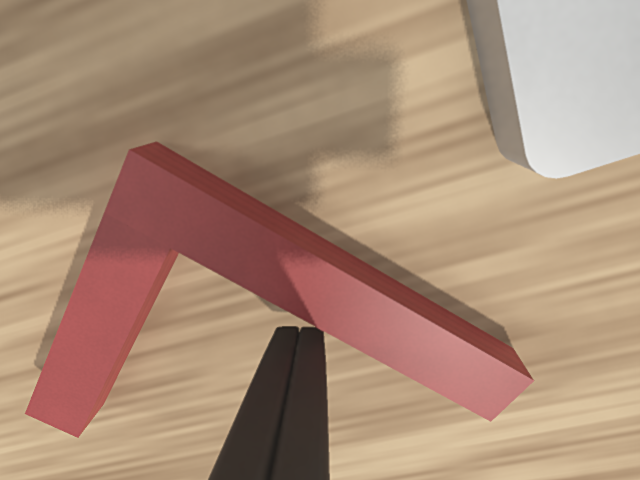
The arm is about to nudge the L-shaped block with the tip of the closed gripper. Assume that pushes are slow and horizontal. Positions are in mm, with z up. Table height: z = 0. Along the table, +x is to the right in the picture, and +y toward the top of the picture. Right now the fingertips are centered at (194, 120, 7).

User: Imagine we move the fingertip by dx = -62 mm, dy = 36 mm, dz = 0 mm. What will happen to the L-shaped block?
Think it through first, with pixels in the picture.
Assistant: The push goes from (300, 333) to (11, 184).
In the picture, it goes mostly left.
The center of mass is at (236, 303).
The push's line passes through the center of mass.
Pushing left, through the center of mass, slides it with almost no turn.
Answer: It slides along with almost no turn.
